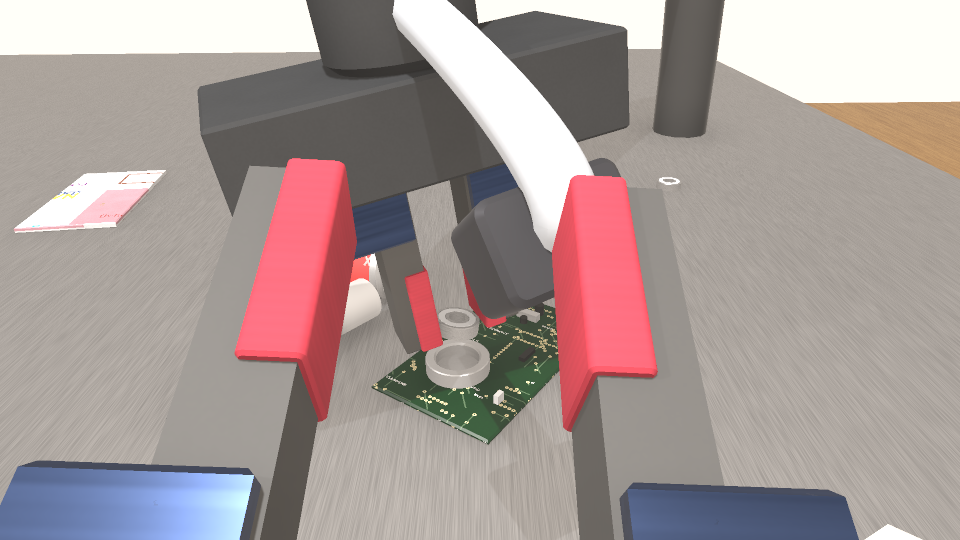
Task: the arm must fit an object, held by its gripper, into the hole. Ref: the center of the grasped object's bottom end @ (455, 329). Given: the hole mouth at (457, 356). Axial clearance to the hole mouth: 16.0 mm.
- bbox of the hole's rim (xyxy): [435, 343, 479, 369]
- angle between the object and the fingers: 16.9°
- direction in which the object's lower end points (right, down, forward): [-0.13, 0.90, 0.41]
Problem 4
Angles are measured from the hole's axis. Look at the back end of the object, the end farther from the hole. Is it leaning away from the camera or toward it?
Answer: Away
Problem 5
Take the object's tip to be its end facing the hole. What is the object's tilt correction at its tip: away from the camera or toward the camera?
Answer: The tip needs 2.8° away from the camera.
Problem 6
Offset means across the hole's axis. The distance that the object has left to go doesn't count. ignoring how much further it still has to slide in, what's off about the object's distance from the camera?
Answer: it's too close
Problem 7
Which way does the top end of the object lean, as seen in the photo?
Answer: Right
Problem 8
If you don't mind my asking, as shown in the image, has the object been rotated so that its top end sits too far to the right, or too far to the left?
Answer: Its top end sits 8.1° too far to the right.
